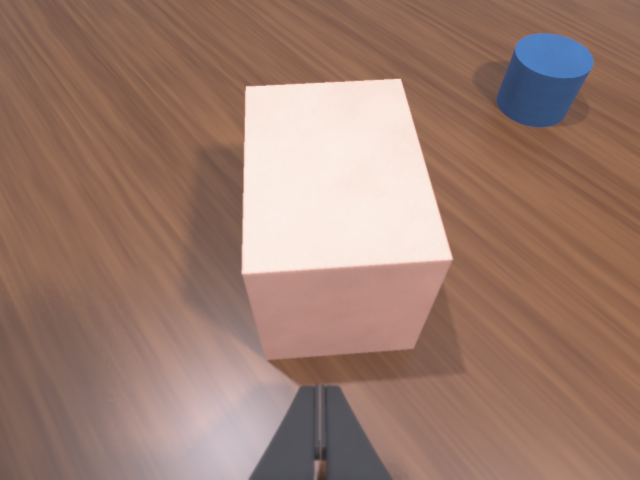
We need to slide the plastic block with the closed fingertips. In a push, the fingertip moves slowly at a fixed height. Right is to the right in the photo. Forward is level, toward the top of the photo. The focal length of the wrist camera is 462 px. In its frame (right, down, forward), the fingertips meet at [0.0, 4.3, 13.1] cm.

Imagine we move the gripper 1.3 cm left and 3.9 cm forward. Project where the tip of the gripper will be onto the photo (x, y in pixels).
[281, 271]

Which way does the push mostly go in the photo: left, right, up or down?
up

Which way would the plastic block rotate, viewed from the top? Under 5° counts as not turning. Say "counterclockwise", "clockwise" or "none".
clockwise
